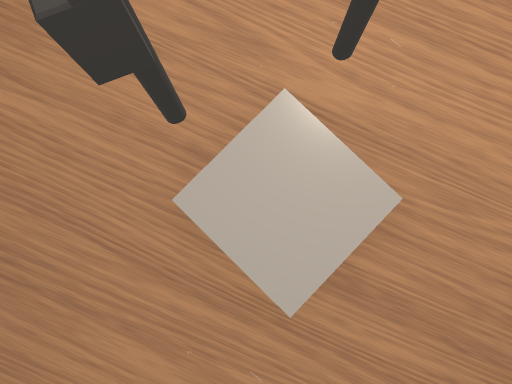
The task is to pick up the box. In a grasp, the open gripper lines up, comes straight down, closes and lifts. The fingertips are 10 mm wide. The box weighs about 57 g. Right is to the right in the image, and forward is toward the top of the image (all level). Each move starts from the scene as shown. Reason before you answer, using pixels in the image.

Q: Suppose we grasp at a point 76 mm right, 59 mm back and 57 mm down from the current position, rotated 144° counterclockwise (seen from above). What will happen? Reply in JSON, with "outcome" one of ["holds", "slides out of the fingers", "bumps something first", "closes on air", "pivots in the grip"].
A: Open fingertips: (309, 183) and (436, 216)
Their height above the table: 12 mm
Way in: a finger hits the box at (310, 176).
Answer: {"outcome": "bumps something first"}

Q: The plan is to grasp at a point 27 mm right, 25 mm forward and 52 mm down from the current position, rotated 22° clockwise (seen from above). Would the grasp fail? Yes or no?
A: Open fingertips: (234, 76) and (362, 76)
Their height above the table: 16 mm
Way in: clear.
Between the pads: nothing. They close 5 mm to the side of it.
Answer: Yes
